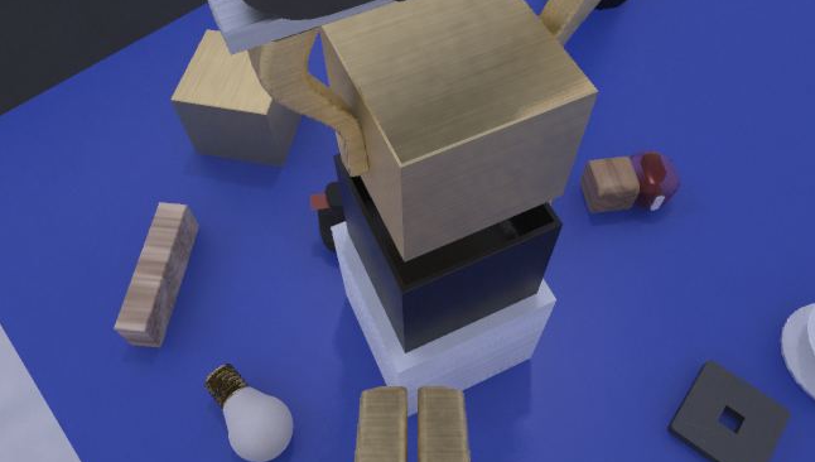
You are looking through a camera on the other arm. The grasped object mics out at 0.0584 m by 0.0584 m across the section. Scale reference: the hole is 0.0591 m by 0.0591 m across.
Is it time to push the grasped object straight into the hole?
Yes. It's lined up and straight, so slide it straight in.
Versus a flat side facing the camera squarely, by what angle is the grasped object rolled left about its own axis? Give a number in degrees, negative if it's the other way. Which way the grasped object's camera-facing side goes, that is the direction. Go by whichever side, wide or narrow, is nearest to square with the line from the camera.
-29
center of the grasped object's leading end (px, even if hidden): (445, 162)
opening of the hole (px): (444, 188)
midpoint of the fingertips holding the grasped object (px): (449, 133)
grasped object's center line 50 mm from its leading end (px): (451, 61)
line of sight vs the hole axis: 33°
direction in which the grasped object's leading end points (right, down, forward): [0.01, 0.53, 0.85]
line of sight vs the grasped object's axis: 35°
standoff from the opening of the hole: 16.4 mm
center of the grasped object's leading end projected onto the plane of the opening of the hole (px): (444, 188)
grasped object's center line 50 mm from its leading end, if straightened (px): (451, 61)
